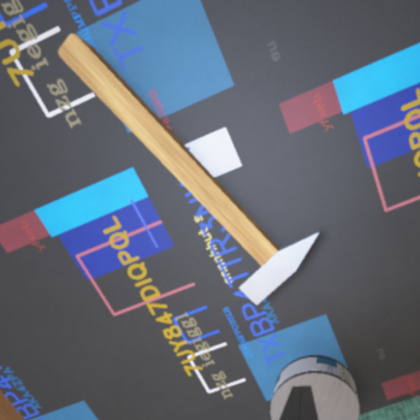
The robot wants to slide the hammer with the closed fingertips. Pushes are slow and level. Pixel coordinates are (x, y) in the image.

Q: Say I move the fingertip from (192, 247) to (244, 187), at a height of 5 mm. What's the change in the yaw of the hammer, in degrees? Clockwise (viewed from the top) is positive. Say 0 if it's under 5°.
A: 31
